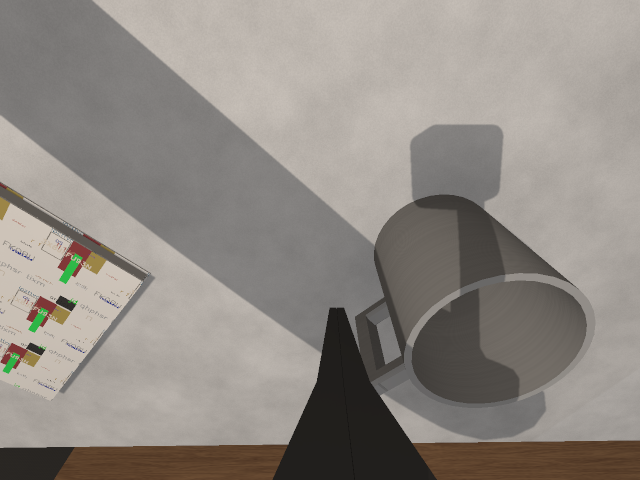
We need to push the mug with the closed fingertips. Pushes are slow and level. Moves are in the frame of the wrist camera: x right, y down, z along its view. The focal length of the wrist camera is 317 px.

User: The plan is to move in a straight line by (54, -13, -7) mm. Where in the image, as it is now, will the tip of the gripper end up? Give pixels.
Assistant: (438, 292)

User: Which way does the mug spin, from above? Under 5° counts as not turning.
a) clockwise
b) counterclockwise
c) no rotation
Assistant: a
